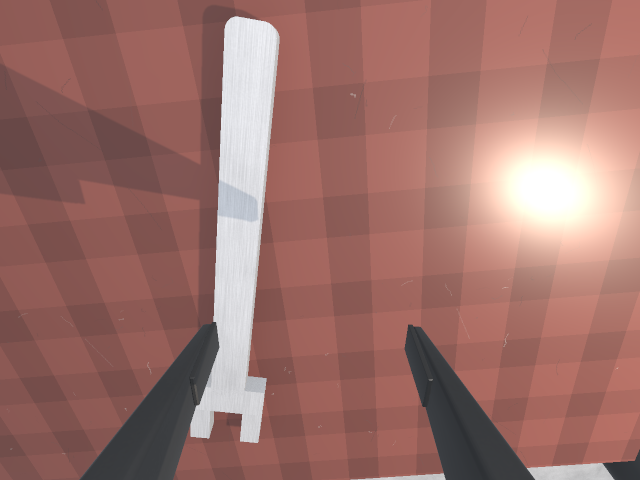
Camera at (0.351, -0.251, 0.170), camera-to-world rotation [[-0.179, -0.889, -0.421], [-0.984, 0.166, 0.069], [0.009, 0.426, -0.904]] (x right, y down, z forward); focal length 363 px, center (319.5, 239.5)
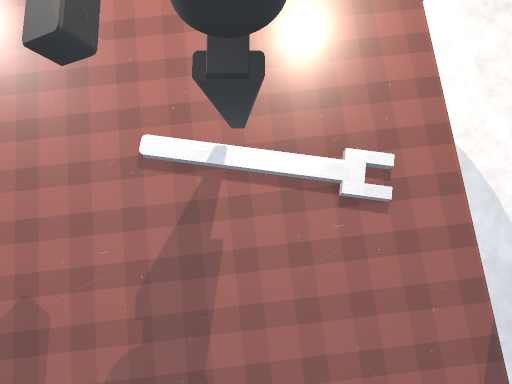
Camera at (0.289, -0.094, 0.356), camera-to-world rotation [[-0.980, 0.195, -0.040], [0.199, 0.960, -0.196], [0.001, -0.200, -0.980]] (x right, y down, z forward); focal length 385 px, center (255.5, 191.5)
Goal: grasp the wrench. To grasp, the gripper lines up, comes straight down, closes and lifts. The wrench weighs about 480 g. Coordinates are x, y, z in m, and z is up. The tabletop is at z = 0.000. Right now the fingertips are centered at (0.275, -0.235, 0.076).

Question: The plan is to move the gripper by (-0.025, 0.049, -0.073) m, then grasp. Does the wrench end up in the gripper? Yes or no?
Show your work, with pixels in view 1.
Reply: Open fingertips: (178, 295) and (291, 296)
Their height above the table: 0.003 m
Way in: clear.
The fingers overlap it by 0.009 m from their tips.
Width at the pads: 0.020 m
Once gripped, the pads press on it about 5° from head-on.
Weight: about 480 g
Center of mass: (235, 297), 0.001 m horizontally from the middle of where it's gripped
The pads can hold that.
Answer: Yes
